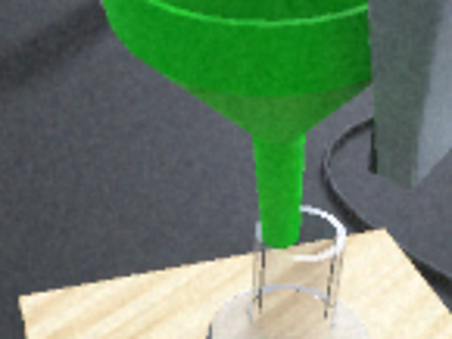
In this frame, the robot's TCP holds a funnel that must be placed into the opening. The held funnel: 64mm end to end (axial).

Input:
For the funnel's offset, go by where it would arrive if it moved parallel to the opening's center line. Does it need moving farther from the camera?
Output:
Yes.
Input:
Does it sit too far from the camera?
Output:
No.
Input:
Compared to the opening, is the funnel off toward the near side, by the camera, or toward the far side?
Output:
Toward the near side, 2.2 mm.
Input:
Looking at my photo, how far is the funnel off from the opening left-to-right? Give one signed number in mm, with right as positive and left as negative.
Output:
-3.5 mm
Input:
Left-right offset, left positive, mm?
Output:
3.5 mm
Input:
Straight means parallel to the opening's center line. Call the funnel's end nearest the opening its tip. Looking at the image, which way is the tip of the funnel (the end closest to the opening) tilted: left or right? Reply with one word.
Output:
right
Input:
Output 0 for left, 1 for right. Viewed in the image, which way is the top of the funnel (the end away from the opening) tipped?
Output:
0
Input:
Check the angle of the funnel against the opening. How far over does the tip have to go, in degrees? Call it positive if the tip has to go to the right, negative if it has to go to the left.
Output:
-4°
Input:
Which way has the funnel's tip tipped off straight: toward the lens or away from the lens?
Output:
Away from the lens, by 15°.
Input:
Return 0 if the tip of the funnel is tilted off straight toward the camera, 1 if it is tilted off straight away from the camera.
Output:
1
